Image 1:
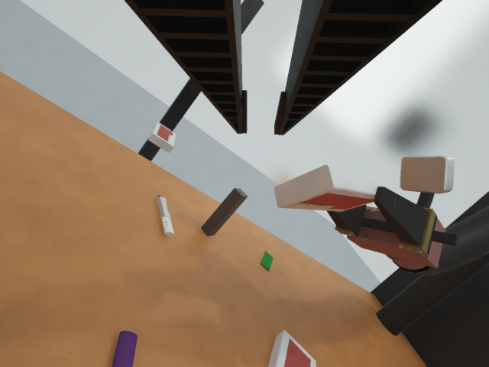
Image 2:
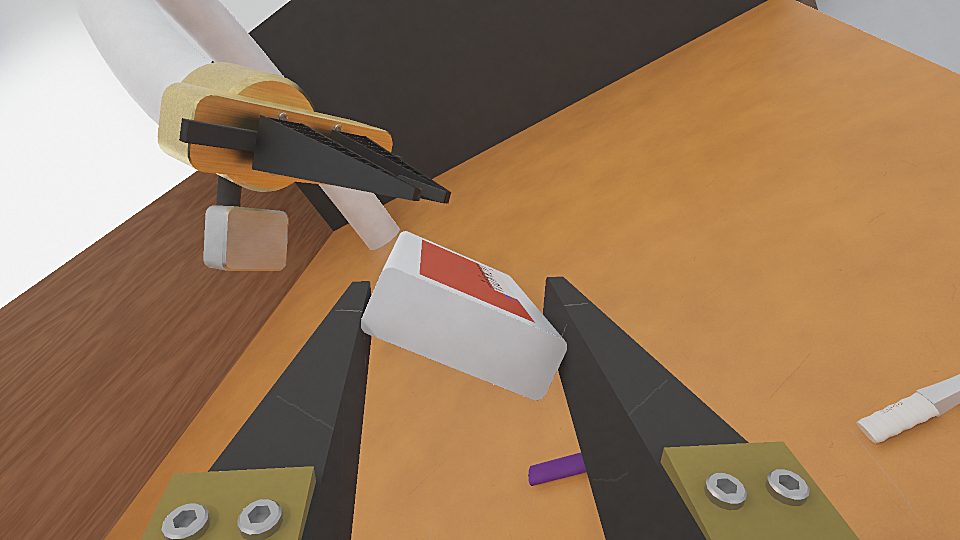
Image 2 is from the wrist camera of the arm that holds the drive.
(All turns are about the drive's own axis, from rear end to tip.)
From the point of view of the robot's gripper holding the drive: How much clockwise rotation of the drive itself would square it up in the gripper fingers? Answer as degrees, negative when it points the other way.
-24.5
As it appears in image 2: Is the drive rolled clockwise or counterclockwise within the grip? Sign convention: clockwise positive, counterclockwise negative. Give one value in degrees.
+24.5
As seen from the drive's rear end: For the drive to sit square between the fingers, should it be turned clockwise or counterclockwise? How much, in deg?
counterclockwise, 24.5 degrees
